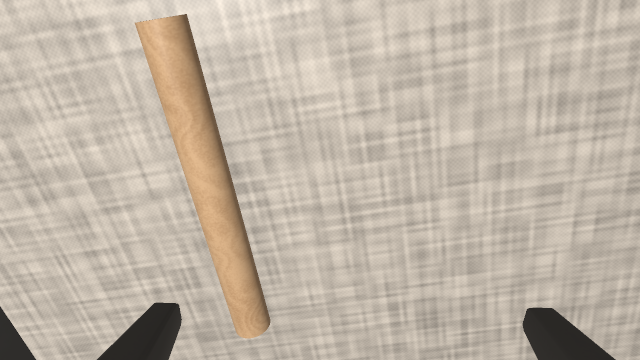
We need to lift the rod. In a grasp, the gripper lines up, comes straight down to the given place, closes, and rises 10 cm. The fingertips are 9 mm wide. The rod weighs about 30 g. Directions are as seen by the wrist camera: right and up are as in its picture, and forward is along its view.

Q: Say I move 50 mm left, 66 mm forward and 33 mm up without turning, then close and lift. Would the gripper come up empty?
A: No.

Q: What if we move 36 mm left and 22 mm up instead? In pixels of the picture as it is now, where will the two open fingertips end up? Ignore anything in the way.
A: (69, 245) and (412, 249)
